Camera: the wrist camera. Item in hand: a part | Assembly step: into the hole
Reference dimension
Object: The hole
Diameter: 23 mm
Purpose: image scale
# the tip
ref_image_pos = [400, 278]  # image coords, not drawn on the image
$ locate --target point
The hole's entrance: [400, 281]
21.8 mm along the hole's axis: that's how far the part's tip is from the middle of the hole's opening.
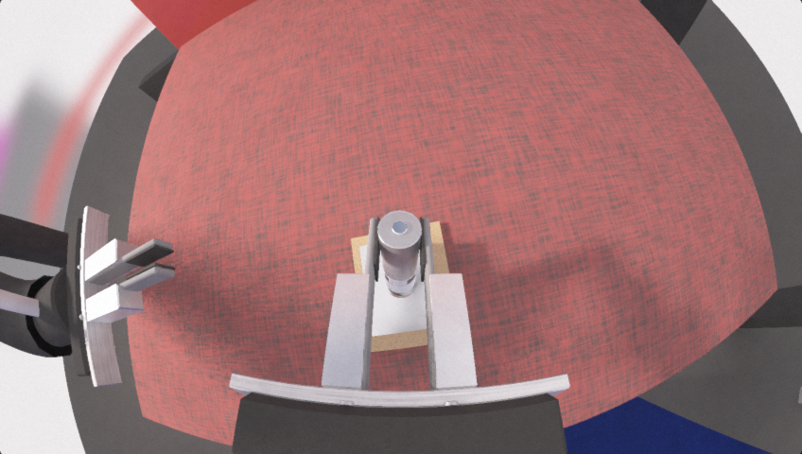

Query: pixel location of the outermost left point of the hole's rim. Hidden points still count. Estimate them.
[386, 281]
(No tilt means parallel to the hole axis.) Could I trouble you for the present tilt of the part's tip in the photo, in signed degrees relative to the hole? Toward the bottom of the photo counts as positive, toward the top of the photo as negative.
+16°
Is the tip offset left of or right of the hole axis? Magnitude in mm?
3.0 mm right
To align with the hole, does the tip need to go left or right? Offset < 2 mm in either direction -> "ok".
left
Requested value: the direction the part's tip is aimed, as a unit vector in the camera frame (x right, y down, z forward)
[0.00, 0.50, 0.86]
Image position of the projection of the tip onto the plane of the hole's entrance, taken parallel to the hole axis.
[404, 280]
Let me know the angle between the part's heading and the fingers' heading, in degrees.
75
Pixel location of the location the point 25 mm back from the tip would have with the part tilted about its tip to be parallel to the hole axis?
[393, 276]
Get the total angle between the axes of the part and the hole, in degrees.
19
